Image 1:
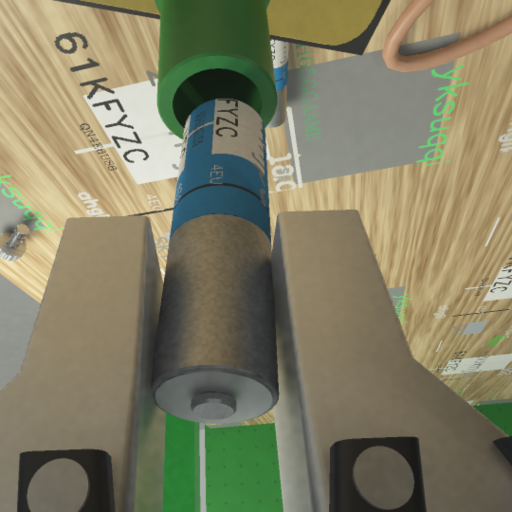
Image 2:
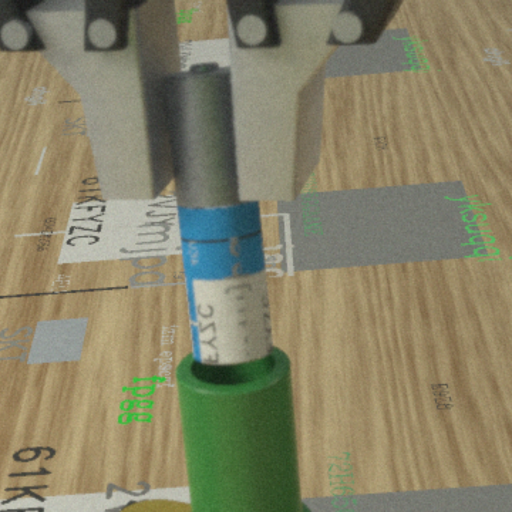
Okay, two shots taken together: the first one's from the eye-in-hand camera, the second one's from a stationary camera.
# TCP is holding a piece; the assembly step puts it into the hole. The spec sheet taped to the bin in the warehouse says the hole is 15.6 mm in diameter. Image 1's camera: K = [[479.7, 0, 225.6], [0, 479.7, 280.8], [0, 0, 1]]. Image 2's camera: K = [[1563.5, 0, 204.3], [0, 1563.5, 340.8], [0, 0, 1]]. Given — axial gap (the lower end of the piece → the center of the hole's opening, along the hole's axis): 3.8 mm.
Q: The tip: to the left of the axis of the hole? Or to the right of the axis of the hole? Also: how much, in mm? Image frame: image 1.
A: right, 1.1 mm
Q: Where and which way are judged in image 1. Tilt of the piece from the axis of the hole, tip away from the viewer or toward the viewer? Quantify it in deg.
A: away, 11°
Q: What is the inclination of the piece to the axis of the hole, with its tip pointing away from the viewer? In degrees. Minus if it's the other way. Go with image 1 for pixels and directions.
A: 11
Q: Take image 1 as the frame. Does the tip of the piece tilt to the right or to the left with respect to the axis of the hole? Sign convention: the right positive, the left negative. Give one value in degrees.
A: 3
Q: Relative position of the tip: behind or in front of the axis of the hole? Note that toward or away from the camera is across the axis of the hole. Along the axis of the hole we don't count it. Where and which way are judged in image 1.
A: behind
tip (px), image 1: [224, 134]
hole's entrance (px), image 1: [217, 106]
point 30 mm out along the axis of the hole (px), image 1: [223, 254]
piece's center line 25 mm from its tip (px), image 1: [220, 237]
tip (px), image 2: [233, 353]
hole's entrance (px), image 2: [232, 365]
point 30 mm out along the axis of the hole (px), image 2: [217, 211]
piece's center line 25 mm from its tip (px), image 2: [219, 216]
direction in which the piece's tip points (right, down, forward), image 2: [0.10, 0.96, 0.26]
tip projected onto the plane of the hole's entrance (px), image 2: [235, 372]
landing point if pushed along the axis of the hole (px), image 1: [224, 119]
